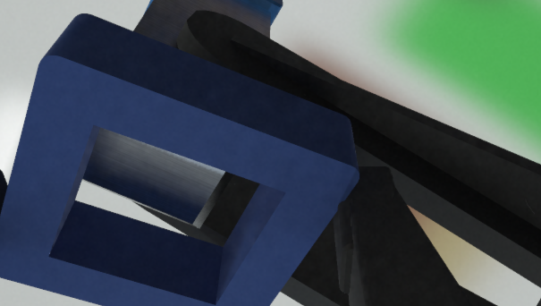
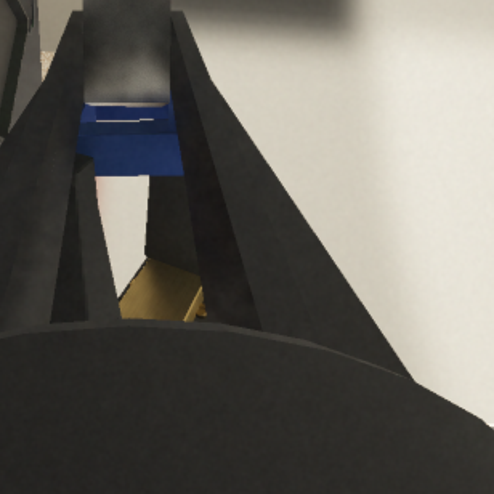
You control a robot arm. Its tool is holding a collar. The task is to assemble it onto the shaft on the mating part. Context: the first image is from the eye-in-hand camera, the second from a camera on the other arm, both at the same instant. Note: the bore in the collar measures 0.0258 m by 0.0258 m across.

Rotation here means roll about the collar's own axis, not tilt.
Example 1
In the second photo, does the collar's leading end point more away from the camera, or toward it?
toward

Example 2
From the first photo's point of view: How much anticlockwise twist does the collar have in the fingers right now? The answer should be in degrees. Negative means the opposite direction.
-25.2
